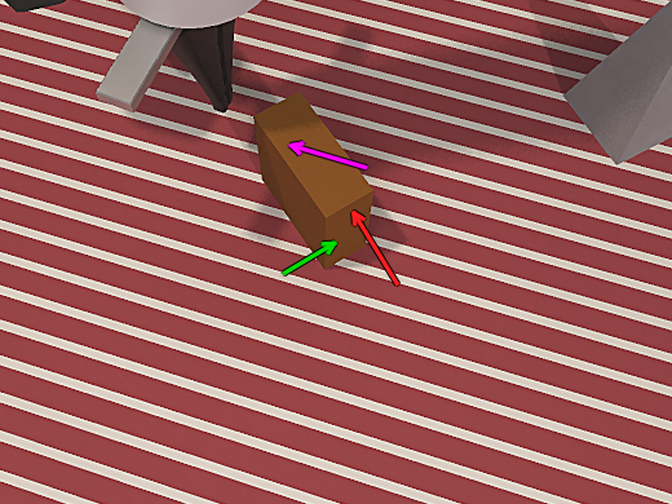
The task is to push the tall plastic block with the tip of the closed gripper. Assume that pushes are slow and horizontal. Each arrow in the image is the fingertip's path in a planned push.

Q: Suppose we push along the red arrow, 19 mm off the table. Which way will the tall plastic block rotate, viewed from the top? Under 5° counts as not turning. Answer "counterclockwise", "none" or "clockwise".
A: counterclockwise
